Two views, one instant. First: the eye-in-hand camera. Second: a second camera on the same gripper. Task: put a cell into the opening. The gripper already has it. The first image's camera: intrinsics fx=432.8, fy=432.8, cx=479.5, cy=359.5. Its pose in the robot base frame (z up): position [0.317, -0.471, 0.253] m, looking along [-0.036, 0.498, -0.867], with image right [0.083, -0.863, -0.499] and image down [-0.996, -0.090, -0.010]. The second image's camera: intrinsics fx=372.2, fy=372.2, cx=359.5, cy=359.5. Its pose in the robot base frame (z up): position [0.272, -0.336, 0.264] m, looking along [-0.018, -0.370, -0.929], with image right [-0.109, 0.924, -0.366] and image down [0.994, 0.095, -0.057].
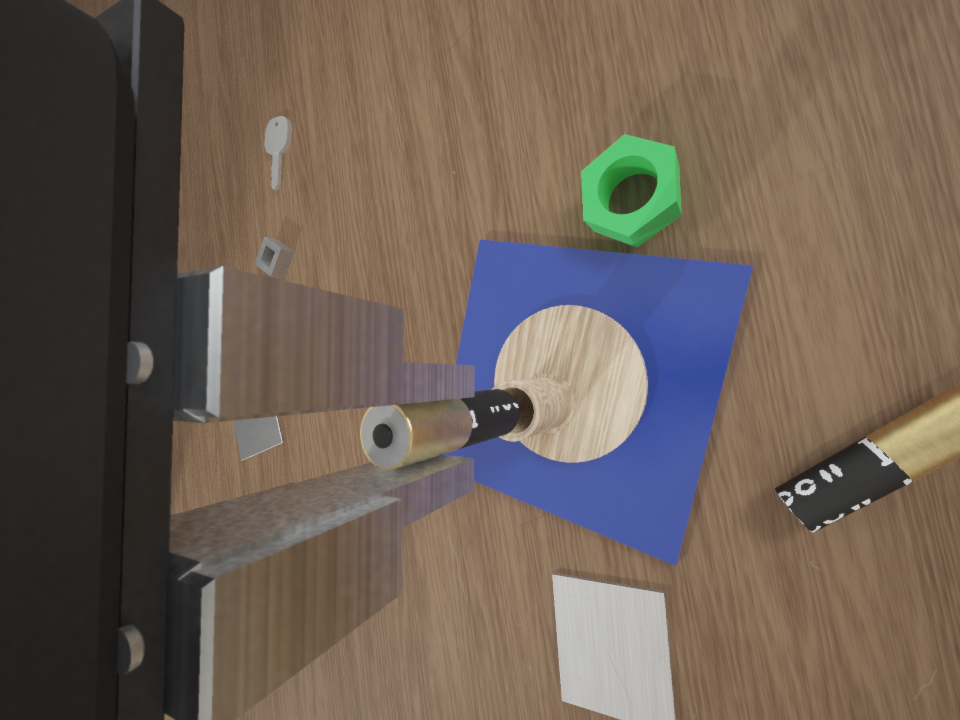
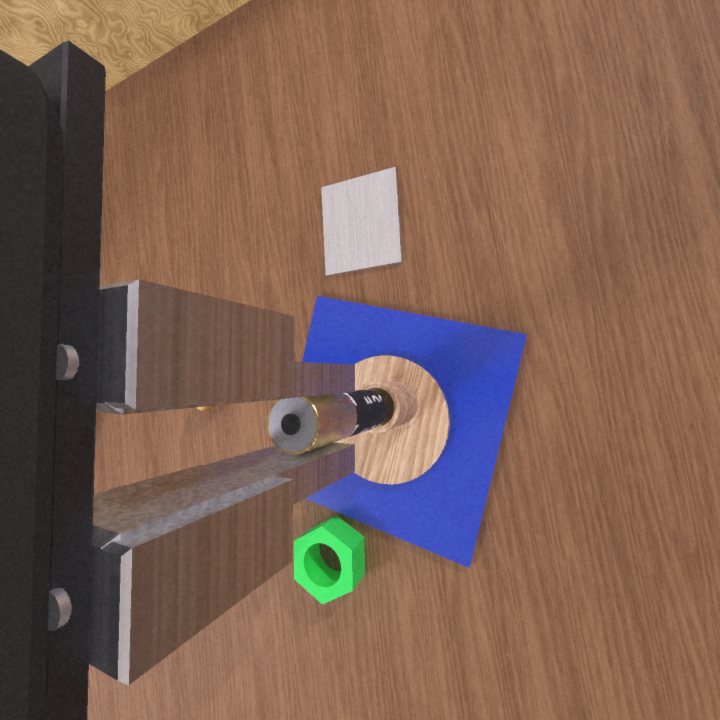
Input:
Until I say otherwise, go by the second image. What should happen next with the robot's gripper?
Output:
It's lined up and straight, so push it straight in.
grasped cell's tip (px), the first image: (498, 412)
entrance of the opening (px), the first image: (510, 410)
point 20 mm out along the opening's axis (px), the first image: (487, 415)
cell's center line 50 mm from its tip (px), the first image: (419, 428)
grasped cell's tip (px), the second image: (367, 409)
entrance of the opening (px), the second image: (374, 407)
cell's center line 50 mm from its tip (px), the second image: (315, 419)
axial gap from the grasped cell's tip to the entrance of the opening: 10.6 mm
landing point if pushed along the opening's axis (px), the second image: (374, 408)
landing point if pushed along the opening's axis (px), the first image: (510, 409)

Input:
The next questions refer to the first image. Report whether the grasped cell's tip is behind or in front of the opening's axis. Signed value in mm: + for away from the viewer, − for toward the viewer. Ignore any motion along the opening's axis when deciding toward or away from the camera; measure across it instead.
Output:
0.1
